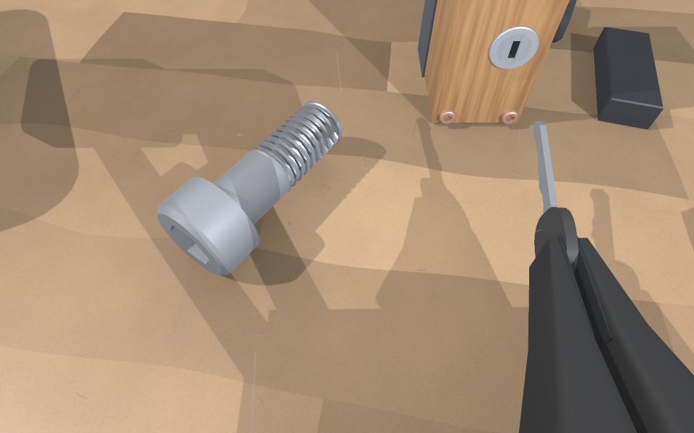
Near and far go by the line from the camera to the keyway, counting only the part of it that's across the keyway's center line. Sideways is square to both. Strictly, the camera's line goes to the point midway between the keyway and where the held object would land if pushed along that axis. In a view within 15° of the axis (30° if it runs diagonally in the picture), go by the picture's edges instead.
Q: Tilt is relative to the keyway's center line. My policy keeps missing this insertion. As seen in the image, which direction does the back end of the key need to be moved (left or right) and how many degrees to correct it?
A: Right, 9 degrees
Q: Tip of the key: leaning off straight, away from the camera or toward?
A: Toward
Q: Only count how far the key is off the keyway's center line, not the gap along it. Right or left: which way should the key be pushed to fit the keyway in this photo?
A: It should be pushed to the right.
